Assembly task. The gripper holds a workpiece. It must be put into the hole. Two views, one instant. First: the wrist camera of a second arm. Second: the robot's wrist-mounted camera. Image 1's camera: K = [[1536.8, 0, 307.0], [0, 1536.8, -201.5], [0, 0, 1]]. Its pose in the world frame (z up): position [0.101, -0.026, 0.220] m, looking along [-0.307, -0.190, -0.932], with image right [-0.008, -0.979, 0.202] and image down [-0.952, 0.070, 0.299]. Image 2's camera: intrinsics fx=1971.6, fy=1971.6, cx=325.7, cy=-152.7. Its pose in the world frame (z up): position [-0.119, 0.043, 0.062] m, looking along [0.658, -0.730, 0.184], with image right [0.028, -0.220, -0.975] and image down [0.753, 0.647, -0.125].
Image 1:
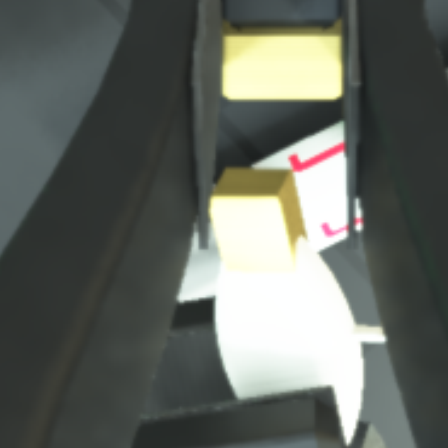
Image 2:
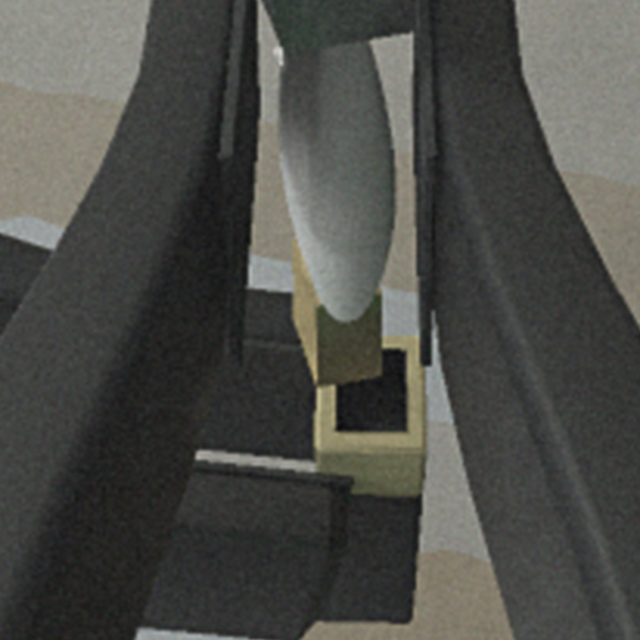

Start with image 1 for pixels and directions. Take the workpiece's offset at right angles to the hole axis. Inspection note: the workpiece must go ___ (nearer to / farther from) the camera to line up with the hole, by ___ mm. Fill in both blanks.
Farther from, 3 mm
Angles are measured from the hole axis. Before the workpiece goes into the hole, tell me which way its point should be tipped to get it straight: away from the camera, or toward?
Toward
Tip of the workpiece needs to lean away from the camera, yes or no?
No
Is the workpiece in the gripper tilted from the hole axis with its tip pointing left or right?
Left
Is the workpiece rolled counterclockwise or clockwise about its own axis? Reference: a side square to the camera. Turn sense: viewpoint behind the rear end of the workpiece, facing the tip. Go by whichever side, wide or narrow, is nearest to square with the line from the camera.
Counterclockwise
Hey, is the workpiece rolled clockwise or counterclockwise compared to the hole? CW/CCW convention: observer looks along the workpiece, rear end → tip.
Counterclockwise
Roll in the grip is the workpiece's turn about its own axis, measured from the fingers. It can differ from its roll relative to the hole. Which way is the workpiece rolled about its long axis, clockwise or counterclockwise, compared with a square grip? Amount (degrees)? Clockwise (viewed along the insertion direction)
16° counterclockwise
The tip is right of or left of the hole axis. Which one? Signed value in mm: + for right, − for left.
-3
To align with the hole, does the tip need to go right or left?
Right
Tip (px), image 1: (250, 182)
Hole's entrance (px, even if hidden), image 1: (282, 75)
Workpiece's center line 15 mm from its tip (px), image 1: (279, 304)
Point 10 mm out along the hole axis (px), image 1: (283, 160)
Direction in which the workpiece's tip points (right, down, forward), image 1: [-0.19, -0.93, -0.31]
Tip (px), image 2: (337, 350)
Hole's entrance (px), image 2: (371, 389)
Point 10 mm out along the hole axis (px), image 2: (374, 321)
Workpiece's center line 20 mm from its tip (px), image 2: (335, 158)
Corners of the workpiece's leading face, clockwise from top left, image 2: (294, 324), (356, 311), (382, 376), (317, 390)
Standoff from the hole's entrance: 11 mm
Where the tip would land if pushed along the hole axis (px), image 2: (335, 422)
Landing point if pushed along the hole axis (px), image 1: (249, 91)
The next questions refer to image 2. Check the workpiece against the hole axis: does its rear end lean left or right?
Left
